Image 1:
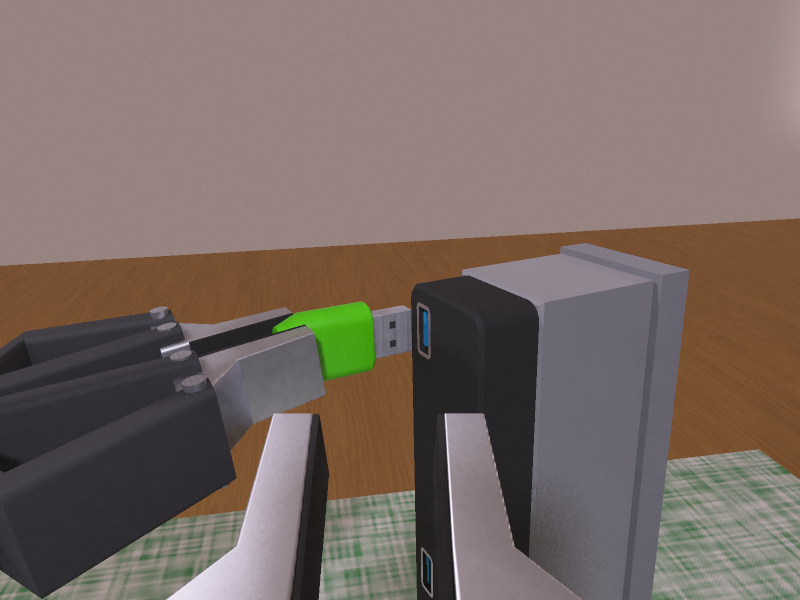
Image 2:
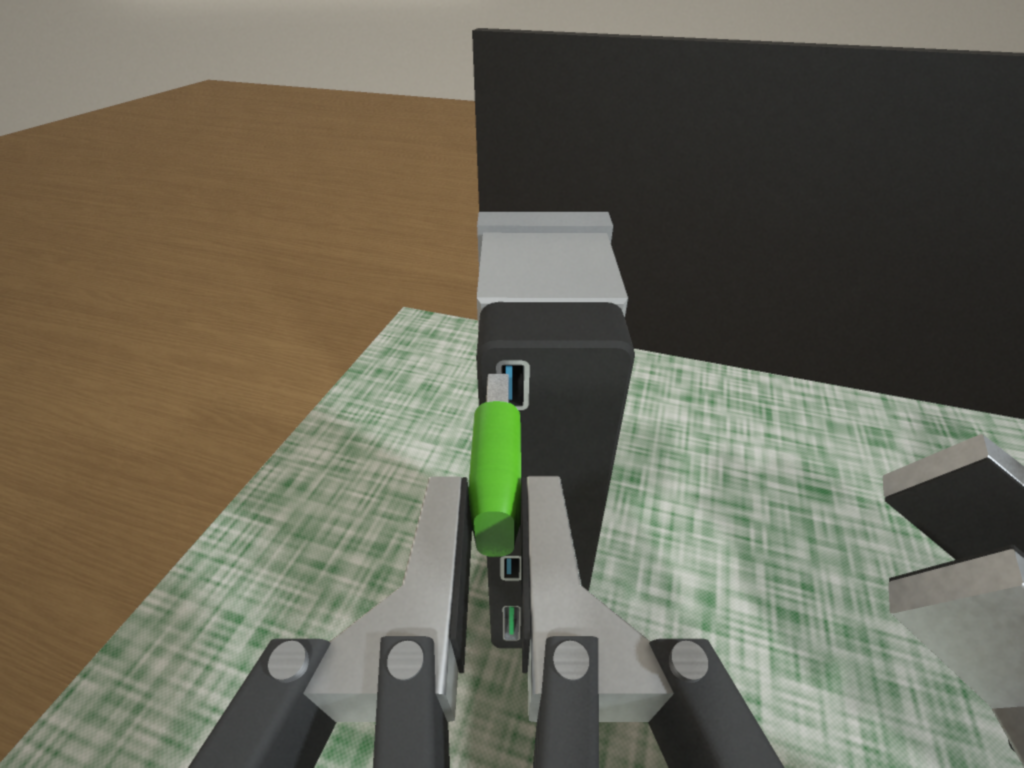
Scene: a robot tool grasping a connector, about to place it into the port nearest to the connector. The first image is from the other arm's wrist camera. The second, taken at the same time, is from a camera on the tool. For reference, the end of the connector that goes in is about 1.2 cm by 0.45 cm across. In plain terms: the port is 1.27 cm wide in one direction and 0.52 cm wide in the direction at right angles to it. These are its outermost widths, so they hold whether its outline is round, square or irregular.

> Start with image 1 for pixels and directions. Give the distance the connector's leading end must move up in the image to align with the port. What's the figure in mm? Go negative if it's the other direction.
-1.6
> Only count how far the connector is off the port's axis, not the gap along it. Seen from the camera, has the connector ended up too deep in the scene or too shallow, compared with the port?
Too deep
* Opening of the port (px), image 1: (423, 330)
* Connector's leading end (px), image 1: (407, 328)
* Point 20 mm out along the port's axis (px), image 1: (355, 344)
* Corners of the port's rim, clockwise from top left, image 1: (418, 305), (428, 311), (428, 355), (419, 349)
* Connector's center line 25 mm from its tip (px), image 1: (320, 345)
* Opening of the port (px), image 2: (512, 386)
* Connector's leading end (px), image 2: (498, 394)
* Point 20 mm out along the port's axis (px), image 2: (512, 451)
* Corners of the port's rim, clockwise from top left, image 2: (501, 364), (524, 364), (523, 406), (501, 406)
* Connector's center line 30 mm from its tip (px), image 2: (495, 504)
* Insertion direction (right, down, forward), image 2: [0.00, -0.65, 0.76]
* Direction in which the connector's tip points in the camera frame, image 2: [0.00, -0.65, 0.76]
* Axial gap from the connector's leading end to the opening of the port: 3.2 mm
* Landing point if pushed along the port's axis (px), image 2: (498, 384)
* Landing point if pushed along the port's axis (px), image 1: (418, 326)
